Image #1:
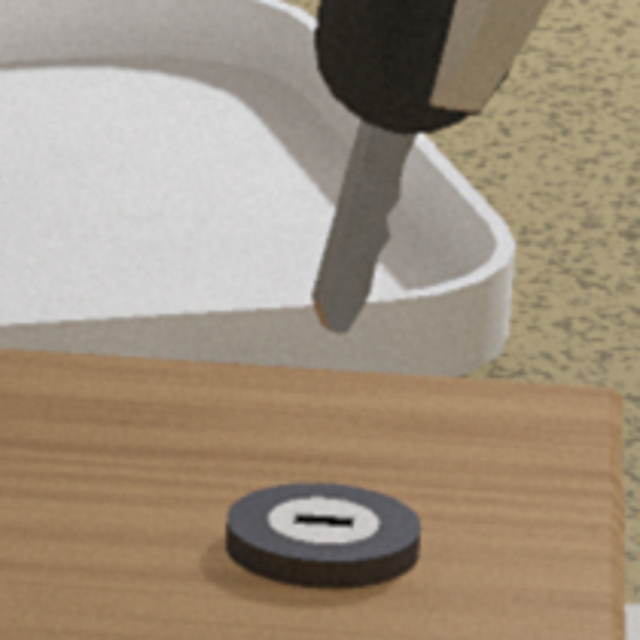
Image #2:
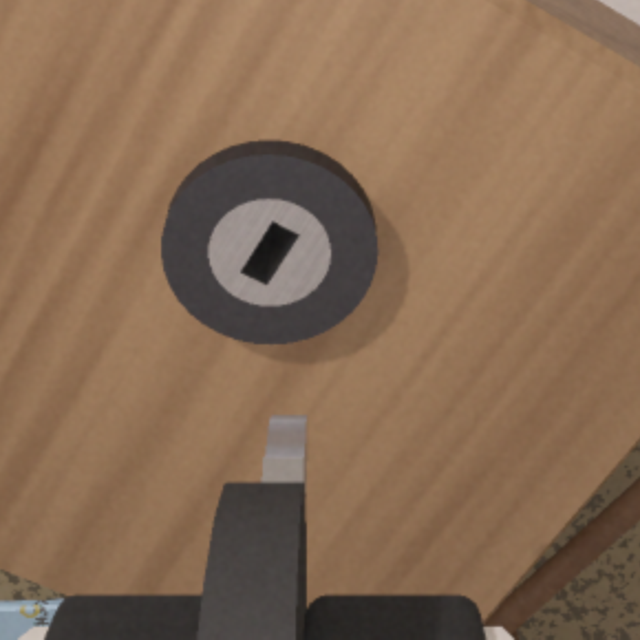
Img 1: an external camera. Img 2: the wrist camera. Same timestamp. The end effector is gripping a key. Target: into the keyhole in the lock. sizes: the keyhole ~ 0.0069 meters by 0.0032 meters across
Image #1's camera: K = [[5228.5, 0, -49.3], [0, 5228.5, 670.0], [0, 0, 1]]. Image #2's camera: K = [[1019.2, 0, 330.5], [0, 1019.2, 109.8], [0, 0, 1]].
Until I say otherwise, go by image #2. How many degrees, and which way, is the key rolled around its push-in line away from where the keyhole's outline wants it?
30° counterclockwise.

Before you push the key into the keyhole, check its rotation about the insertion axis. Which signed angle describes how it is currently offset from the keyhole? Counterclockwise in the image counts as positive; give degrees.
+30°

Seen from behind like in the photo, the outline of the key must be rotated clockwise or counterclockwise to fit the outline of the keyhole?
clockwise

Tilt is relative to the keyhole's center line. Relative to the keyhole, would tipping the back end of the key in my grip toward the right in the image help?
Yes

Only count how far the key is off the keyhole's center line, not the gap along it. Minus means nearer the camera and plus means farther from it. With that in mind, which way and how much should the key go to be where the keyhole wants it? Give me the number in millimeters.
-1.5 mm

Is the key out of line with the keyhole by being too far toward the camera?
No

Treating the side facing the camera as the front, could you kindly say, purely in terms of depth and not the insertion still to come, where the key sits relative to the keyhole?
Behind it

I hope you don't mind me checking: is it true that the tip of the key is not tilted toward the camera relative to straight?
Yes

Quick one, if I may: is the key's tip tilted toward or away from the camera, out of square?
Away

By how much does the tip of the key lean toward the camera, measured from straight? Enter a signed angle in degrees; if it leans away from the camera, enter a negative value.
-14°

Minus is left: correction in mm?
-2.6 mm

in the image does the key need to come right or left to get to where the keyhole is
left

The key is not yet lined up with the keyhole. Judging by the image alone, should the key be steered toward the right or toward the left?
Toward the left
